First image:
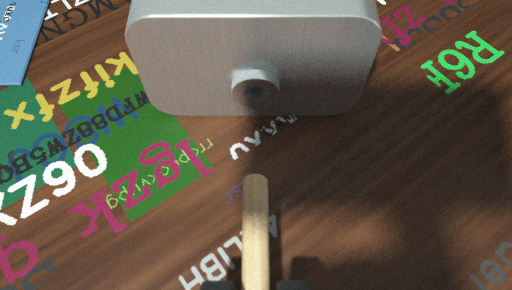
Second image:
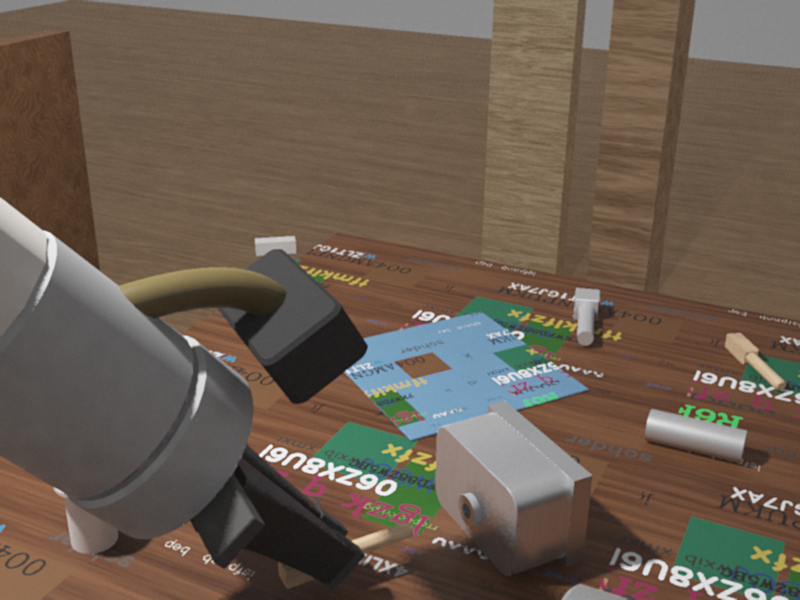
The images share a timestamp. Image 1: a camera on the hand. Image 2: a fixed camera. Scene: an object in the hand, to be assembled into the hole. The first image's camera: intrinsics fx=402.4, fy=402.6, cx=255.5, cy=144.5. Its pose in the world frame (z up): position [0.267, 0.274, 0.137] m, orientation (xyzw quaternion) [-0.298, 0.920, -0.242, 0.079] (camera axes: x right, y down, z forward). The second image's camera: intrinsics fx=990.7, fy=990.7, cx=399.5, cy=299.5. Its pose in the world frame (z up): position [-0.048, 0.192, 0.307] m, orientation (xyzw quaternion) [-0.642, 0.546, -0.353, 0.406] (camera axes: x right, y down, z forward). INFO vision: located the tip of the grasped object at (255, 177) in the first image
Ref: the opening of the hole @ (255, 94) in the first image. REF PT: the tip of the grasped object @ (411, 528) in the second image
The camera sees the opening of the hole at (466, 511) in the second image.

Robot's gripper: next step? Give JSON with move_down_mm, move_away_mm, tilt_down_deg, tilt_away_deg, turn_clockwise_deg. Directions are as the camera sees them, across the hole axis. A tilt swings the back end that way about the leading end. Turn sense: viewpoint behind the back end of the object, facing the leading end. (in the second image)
{"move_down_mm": 0.0, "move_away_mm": -0.1, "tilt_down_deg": -2, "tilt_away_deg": -1, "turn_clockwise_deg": 0}
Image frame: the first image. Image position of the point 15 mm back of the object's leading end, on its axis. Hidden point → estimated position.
(255, 233)
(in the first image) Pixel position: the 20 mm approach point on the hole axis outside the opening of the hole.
(255, 152)
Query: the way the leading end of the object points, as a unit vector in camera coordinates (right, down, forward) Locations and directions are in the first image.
[0.00, -0.89, 0.46]
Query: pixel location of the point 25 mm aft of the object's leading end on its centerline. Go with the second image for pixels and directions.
(358, 547)
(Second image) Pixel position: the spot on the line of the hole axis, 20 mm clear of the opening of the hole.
(426, 523)
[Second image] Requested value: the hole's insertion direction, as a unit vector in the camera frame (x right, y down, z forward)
[0.89, -0.18, 0.42]
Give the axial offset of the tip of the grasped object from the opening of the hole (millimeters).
27
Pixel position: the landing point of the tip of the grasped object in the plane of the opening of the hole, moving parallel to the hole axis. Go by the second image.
(466, 511)
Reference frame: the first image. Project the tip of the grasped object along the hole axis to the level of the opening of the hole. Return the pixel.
(255, 94)
